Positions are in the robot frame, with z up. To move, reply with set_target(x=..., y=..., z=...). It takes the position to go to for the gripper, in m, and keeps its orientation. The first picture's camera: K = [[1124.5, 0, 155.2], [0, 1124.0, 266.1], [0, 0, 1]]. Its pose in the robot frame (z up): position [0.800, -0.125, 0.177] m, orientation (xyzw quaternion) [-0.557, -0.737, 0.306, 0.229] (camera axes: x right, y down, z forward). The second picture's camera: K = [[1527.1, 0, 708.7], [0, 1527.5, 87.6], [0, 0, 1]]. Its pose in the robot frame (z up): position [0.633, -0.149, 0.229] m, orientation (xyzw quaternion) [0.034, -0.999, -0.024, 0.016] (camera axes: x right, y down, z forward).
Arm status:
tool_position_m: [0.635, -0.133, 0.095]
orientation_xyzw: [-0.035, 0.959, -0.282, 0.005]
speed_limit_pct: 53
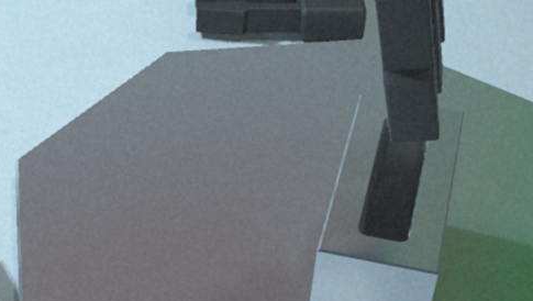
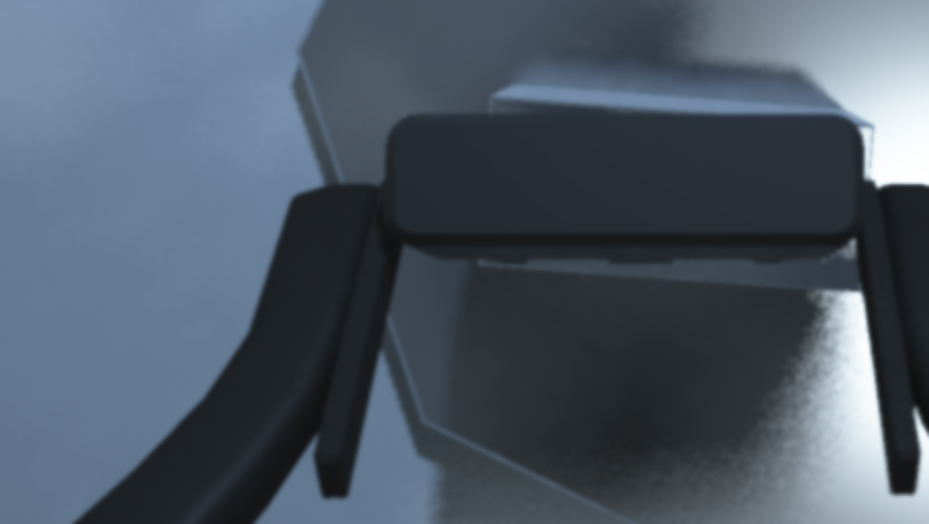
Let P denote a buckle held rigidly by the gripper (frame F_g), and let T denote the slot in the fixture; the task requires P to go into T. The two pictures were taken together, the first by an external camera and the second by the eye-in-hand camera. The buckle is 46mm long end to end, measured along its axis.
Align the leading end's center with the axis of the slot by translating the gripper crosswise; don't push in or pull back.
set_target(x=0.631, y=-0.134, z=0.095)
